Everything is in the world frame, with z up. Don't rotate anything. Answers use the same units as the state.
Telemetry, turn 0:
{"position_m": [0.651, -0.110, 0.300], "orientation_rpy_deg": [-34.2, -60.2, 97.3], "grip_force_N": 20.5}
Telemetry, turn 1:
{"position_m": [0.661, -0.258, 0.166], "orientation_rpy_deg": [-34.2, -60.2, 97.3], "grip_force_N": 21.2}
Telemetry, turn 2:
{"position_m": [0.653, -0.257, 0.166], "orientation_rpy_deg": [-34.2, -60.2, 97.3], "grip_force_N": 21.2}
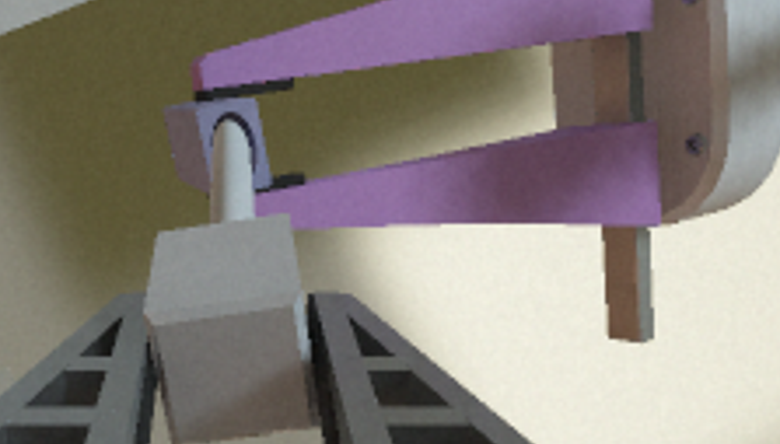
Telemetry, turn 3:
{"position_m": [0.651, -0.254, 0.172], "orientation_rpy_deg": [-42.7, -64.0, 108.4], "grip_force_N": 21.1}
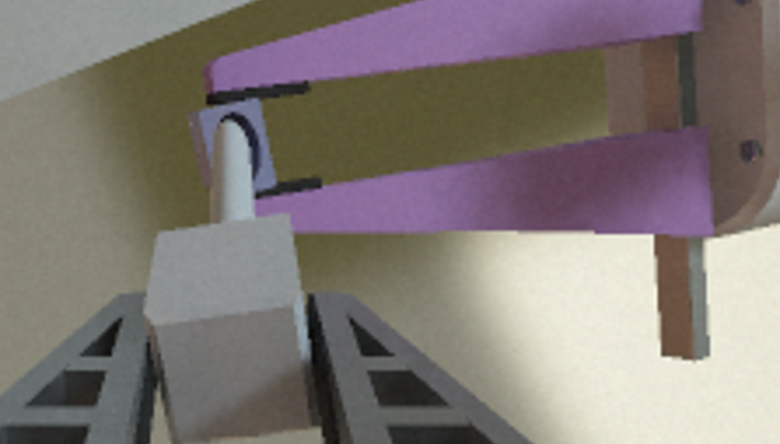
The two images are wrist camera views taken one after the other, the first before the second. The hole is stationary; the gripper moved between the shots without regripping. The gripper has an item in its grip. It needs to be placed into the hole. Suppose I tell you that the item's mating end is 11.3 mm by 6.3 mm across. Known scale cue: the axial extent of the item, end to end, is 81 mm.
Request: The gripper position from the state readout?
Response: [0.651, -0.254, 0.172]
